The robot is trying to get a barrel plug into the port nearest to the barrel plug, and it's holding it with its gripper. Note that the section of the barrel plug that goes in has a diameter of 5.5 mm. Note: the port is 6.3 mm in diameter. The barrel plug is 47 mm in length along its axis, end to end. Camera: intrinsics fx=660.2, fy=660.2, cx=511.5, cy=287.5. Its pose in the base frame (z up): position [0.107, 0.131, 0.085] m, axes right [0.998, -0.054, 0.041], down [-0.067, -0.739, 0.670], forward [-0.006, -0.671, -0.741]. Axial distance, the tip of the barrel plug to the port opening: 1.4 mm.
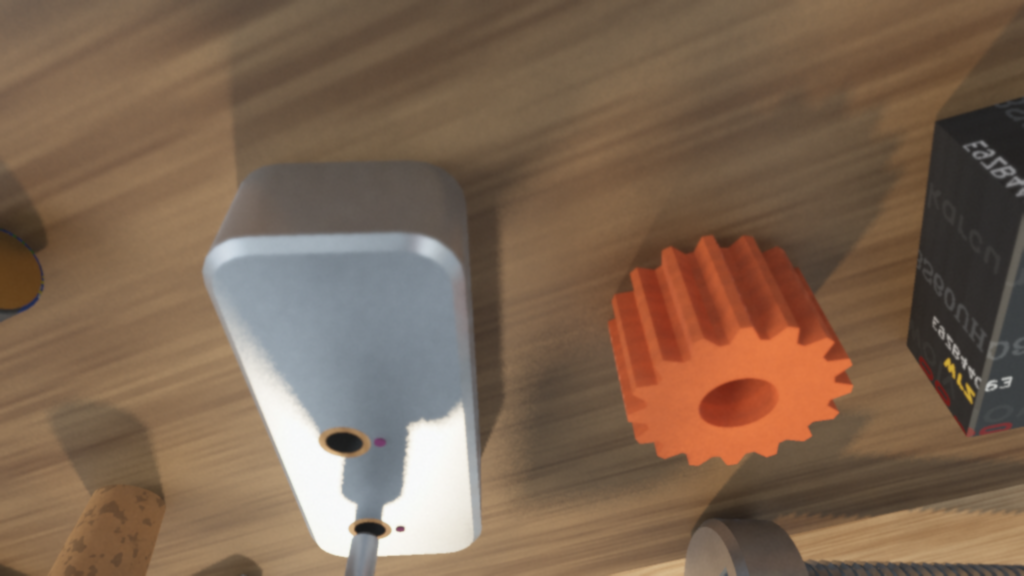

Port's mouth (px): (370, 529)
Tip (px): (366, 536)
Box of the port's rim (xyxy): [353, 521, 386, 537]
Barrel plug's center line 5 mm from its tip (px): (361, 561)
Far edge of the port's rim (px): (369, 537)
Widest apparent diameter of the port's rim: 32 px
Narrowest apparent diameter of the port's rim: 16 px
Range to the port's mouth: 14.1 cm
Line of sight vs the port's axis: 62°
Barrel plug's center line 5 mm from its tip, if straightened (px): (362, 561)
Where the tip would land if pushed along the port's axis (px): (366, 530)
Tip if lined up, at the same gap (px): (369, 536)
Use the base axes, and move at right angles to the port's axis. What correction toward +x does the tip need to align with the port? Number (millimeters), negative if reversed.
+0.6
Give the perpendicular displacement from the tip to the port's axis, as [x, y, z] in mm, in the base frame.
[0.6, 0.1, 0.0]
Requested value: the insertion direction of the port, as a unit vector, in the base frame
[0.00, 0.00, -1.00]
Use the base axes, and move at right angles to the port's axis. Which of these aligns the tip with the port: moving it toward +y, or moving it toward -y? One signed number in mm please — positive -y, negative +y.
-0.1
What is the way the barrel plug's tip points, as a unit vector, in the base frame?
[0.04, 0.01, -1.00]
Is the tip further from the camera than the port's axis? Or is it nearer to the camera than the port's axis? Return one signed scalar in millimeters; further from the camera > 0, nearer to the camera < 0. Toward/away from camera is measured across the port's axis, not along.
+0.3
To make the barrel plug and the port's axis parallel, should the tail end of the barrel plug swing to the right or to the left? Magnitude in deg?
Right, 2°
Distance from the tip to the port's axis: 0.7 mm
